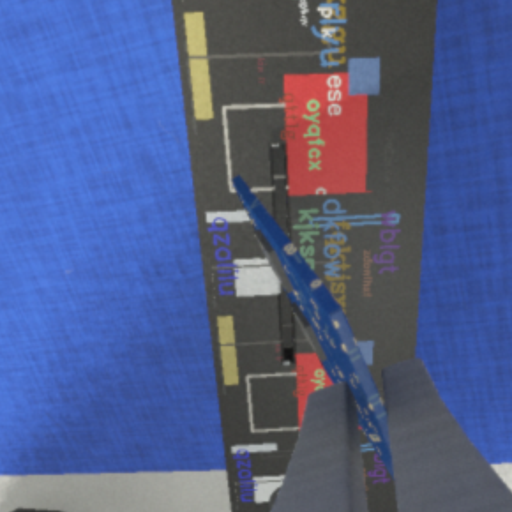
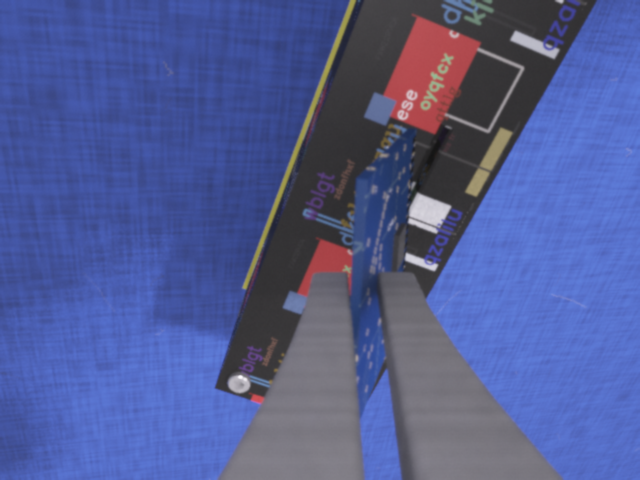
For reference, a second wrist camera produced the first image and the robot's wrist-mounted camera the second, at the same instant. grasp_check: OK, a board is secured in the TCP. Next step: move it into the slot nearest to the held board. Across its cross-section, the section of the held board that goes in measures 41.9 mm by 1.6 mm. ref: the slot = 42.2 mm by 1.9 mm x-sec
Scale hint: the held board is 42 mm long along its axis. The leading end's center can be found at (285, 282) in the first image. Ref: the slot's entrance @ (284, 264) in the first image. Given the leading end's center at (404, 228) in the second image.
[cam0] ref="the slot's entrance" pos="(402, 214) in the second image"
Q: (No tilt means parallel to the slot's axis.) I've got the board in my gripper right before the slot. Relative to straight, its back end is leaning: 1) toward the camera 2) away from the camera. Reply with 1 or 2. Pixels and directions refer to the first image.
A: 2

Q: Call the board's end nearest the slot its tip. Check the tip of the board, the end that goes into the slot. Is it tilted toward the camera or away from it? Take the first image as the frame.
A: Toward the camera

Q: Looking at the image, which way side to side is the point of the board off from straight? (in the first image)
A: Left

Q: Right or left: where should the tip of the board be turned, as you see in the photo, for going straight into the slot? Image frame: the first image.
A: right

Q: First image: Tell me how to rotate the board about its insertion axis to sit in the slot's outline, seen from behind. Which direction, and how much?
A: Clockwise, 21 degrees

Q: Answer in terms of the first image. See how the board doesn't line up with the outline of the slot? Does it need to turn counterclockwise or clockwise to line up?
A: clockwise
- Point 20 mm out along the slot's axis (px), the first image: (288, 320)
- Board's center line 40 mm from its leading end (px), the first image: (384, 428)
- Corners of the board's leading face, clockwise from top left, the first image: (230, 180), (239, 175), (330, 364), (322, 368)
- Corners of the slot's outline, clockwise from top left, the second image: (441, 125), (450, 129), (368, 290), (361, 287)
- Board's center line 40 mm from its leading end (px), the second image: (357, 314)
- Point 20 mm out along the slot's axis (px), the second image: (408, 260)
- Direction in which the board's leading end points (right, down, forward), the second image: [0.30, -0.33, 0.89]
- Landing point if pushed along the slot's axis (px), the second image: (402, 214)
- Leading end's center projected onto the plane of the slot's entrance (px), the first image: (284, 264)

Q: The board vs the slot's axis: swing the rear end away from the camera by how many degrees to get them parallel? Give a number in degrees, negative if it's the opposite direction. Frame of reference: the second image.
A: +10
